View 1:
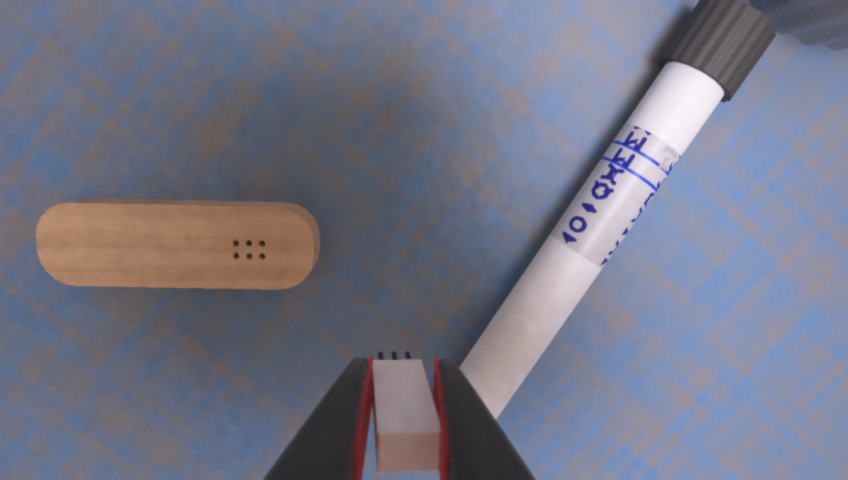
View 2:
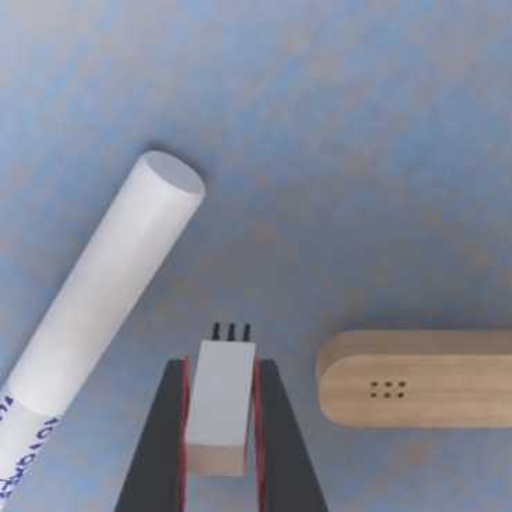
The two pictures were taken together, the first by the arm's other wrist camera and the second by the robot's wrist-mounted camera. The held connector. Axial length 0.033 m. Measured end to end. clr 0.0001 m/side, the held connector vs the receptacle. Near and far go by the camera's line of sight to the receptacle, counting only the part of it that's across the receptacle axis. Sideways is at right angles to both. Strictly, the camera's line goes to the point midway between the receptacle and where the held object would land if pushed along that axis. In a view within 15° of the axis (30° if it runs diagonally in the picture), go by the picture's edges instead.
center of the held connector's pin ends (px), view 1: (393, 360)
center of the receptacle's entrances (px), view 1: (248, 250)
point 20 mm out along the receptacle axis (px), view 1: (216, 274)
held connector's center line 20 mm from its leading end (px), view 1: (401, 407)
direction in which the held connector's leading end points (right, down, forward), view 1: [-0.11, -0.18, 0.98]
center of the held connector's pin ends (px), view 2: (232, 331)
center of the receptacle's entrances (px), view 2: (387, 390)
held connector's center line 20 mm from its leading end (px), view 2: (222, 403)
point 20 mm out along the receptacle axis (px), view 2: (402, 459)
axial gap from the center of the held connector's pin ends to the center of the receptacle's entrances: 9.1 mm
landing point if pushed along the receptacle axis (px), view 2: (231, 303)
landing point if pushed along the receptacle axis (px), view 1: (394, 343)
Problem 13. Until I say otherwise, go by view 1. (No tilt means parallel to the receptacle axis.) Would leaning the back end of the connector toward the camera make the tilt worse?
Yes
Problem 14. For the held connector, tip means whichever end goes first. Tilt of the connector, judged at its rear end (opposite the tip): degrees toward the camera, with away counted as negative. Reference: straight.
2°
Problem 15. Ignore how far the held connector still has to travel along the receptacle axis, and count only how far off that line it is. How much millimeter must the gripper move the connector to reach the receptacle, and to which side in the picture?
34.3 mm to the left
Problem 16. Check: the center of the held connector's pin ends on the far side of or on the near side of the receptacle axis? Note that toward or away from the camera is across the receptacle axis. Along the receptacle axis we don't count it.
far side
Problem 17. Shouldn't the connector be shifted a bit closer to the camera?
Yes
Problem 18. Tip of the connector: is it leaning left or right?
Left.
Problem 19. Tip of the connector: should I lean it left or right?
Right.
